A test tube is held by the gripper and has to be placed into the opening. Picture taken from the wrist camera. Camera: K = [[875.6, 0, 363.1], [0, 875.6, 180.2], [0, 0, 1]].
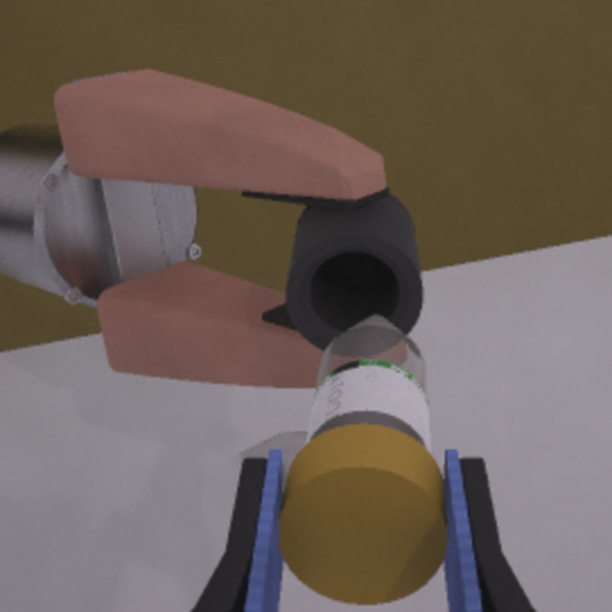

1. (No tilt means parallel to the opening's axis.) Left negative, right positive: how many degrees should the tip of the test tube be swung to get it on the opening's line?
-3°
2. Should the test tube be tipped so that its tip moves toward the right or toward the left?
Its tip should move toward the left.
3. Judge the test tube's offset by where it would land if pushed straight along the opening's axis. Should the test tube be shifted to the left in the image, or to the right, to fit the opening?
It should be shifted to the left.
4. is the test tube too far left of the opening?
no
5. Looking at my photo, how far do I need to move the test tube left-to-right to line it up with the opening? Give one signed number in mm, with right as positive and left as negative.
-4 mm
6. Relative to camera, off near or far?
Near
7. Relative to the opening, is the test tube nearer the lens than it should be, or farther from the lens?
Nearer
